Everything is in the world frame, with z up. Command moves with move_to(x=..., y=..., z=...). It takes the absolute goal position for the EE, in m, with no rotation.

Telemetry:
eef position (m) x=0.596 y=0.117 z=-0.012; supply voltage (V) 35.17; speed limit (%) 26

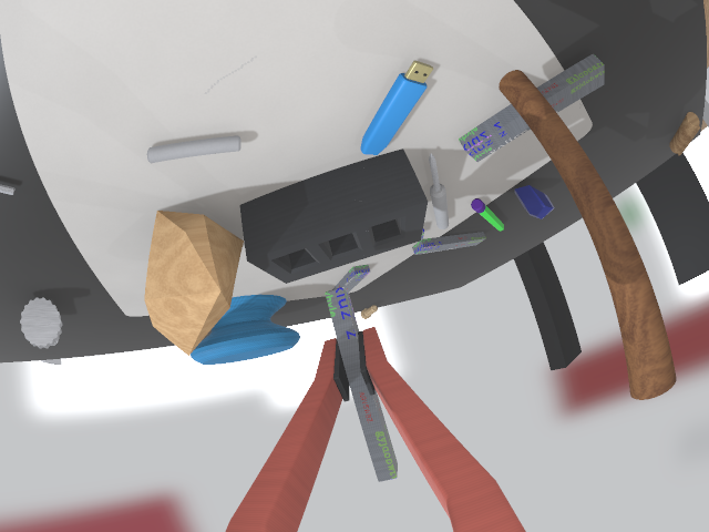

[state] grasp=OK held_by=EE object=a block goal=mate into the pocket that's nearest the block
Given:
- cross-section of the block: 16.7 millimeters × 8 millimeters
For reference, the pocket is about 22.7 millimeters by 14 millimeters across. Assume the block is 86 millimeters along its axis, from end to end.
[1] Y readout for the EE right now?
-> 0.117
